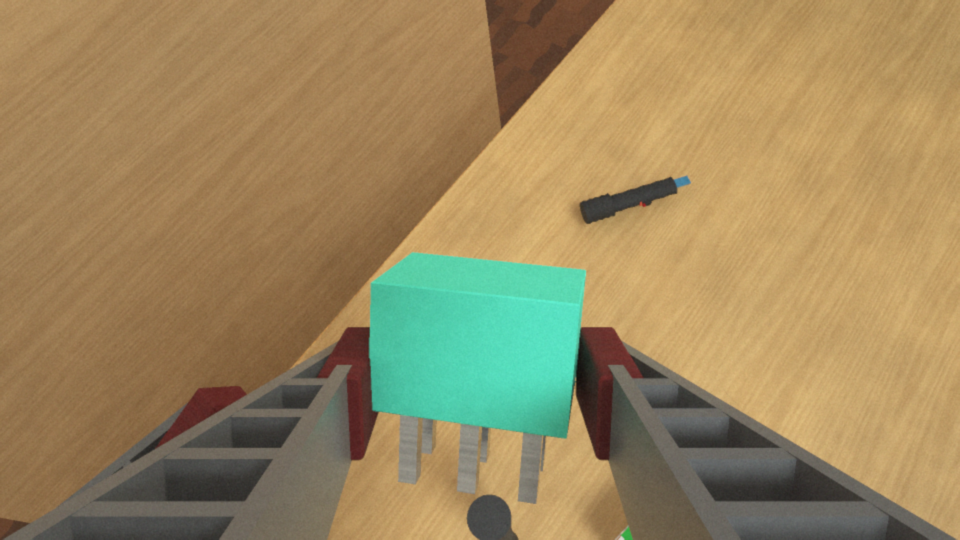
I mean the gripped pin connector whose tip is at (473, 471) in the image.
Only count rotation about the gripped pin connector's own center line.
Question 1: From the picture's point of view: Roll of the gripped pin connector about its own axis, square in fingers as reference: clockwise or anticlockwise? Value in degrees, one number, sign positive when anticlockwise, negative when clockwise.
-11
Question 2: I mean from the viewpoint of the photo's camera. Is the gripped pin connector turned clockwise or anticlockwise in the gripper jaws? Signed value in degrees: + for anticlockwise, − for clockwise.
-11
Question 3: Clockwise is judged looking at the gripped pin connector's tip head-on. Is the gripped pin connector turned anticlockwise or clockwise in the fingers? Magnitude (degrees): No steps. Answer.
Anticlockwise, 11°
